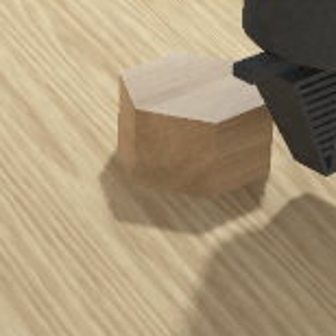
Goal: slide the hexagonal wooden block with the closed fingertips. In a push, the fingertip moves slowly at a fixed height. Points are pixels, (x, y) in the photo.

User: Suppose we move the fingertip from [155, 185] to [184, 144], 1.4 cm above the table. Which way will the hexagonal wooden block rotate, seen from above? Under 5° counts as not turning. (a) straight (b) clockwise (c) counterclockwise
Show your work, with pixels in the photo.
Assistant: In the photo, it goes mostly up.
The center of mass is at [194, 123]. Projected to the push's height, it's at [194, 130].
The push's line passes through the center of mass.
Pushing up, through the center of mass, slides it with almost no turn.
Answer: a
